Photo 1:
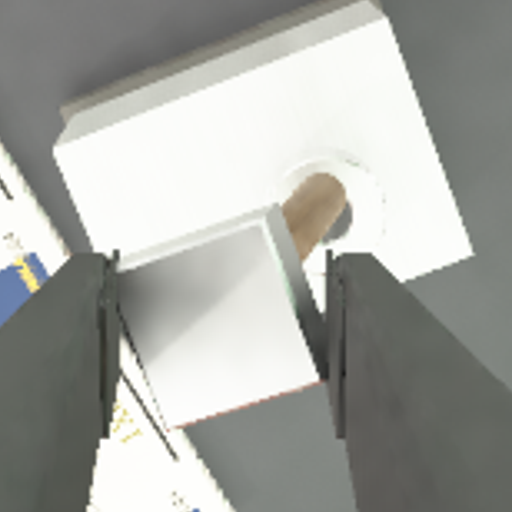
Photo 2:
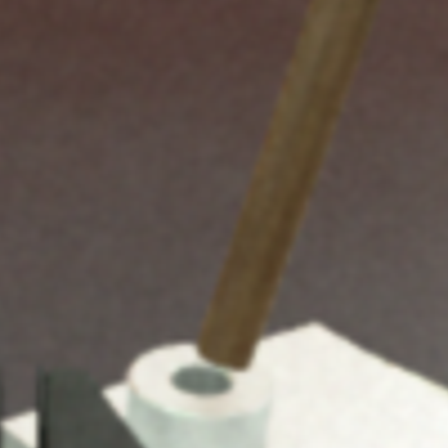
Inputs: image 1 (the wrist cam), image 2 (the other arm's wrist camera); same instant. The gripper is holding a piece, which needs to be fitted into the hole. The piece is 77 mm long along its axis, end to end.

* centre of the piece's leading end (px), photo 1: [322, 196]
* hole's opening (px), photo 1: [326, 217]
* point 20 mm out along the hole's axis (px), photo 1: [335, 245]
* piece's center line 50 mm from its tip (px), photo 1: [260, 271]
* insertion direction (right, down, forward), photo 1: [0.00, -0.26, 0.97]
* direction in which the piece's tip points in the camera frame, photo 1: [0.21, -0.24, 0.95]
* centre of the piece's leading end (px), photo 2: [223, 356]
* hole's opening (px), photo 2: [201, 378]
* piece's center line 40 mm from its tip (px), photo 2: [327, 55]
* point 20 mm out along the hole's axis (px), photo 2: [216, 237]
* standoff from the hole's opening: 5.5 mm
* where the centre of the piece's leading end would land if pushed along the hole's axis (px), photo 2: [219, 394]
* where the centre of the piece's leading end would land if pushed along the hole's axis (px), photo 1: [320, 189]
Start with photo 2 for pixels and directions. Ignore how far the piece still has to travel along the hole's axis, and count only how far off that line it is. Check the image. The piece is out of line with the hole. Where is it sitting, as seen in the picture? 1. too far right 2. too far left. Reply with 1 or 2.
1
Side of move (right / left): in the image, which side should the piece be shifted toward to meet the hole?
Left
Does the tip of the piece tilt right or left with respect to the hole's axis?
left
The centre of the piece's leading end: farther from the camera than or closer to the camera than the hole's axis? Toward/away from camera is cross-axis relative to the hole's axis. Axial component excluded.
closer
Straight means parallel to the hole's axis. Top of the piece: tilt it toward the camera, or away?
Toward
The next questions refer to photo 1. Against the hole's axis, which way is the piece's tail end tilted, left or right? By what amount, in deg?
left, 12 deg
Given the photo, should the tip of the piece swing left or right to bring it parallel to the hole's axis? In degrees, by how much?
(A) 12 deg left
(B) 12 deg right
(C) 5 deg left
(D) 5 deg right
A
